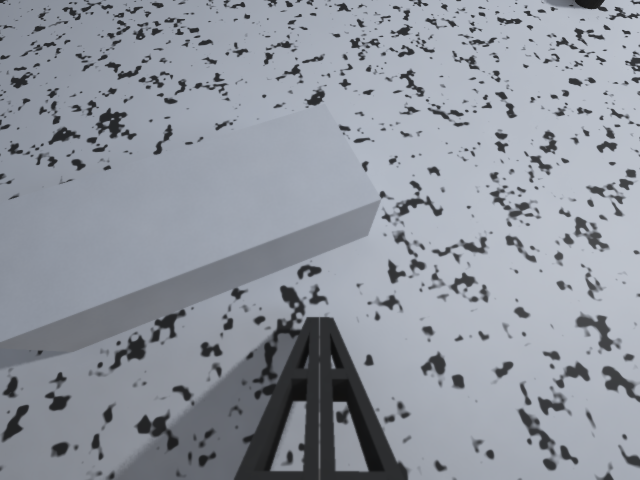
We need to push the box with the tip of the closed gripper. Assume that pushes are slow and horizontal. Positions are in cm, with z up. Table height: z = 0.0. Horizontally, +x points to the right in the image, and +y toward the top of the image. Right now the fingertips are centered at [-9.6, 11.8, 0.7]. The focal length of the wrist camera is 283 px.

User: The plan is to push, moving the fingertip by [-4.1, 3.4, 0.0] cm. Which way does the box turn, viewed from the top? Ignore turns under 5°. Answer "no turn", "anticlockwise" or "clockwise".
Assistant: no turn
